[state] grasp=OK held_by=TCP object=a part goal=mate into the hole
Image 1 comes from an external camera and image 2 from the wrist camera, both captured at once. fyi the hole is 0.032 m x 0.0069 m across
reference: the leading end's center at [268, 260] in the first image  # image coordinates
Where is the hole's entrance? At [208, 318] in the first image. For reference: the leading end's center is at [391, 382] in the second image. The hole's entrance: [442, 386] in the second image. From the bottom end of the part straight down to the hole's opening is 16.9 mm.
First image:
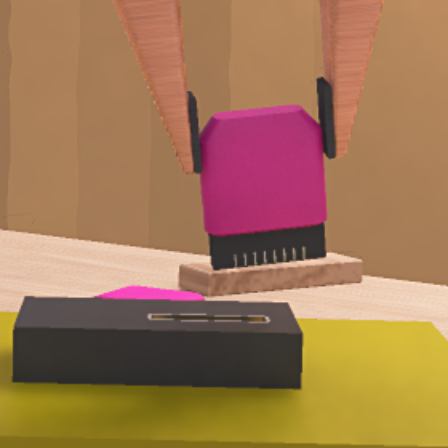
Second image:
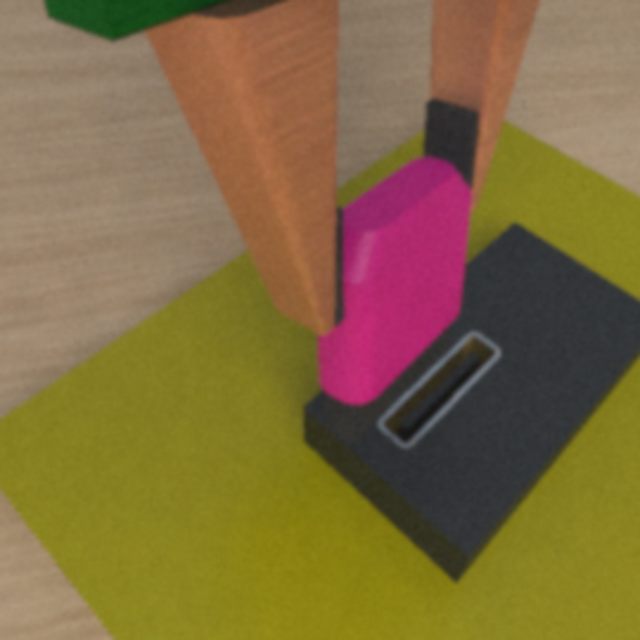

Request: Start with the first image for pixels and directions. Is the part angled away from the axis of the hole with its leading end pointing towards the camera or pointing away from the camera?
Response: Away

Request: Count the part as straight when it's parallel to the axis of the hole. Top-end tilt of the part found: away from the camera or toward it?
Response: The top end is tilted 10.5° toward the camera.

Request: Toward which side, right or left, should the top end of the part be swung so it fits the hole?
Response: right

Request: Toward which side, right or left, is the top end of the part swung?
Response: left

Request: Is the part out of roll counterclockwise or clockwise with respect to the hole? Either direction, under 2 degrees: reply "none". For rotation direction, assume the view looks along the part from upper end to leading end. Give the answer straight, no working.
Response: Counterclockwise

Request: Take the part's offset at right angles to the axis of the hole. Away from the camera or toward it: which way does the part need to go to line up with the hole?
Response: away

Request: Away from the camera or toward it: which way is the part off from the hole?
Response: toward

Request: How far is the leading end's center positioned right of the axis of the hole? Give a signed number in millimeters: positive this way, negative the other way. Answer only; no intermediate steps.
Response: 16.0

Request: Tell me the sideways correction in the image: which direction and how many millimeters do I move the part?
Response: Left, 16.0 mm

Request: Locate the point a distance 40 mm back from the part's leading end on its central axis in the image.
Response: [258, 120]

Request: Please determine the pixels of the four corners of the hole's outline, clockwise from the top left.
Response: [151, 314], [265, 316], [267, 321], [151, 319]

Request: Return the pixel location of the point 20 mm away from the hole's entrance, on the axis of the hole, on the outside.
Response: [210, 246]

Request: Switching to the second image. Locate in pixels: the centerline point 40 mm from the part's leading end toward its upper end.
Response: [398, 204]

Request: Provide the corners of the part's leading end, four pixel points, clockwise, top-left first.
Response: [325, 426], [423, 330], [450, 343], [353, 444]

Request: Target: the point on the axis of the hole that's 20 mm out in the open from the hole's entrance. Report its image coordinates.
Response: [456, 332]

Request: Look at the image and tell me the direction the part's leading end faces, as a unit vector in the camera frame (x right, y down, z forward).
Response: [0.00, 0.81, 0.58]

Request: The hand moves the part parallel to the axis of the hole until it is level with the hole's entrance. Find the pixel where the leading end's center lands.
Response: [384, 426]

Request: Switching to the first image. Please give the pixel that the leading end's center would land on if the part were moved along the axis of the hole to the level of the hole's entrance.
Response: [266, 321]
